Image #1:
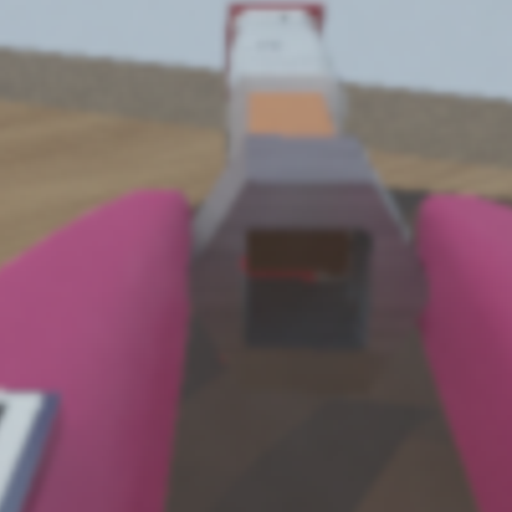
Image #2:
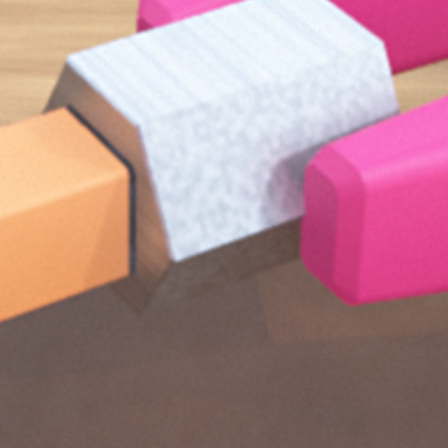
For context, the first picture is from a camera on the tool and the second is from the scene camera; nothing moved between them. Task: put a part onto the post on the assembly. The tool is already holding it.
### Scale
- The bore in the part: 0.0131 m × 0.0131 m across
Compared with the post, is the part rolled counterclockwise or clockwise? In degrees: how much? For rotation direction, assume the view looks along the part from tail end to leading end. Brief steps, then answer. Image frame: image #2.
Across its leading end, its midline runs from (99, 89) to (101, 283)
Matched to the post, that would run from (99, 89) to (101, 283)
So it's rolled about 0°
Answer: 0°

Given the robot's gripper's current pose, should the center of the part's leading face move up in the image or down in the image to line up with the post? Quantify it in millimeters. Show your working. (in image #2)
Leading end at (100, 189), post at (94, 191)
Gap along the axis ≈ 0.7 mm
Pushed straight on, it lands at (94, 191)
Its miss has a component of 0.0 px down in the image
Scale that way ≈ 10.46 px/mm
Offset = 0.0 / 10.46 = 0.0 mm
Answer: 0.0 mm
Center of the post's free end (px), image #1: (298, 224)
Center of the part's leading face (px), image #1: (298, 226)
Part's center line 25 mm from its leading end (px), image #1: (306, 283)
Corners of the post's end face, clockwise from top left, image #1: (247, 173), (352, 175), (348, 275), (245, 273)
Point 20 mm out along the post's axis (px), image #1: (304, 268)
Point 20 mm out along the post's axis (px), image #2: (270, 131)
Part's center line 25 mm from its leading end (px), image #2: (317, 115)
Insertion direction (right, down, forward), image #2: [-0.87, 0.29, -0.39]
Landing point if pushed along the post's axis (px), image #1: (298, 224)

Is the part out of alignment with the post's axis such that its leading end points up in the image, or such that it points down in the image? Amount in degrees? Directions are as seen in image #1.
0°
